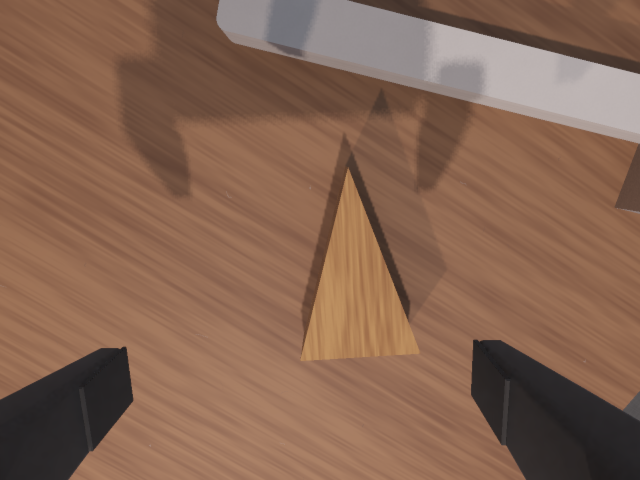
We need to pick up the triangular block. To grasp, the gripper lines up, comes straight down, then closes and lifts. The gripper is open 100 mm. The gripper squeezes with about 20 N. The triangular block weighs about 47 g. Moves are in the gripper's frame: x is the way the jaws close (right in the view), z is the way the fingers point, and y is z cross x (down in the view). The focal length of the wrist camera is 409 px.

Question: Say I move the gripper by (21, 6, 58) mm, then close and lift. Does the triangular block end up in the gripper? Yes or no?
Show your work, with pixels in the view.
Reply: Open fingertips: (241, 317) and (473, 312)
Their height above the table: 42 mm
Way in: clear.
Between the pads: nothing. They close 11 mm short of it.
Answer: No
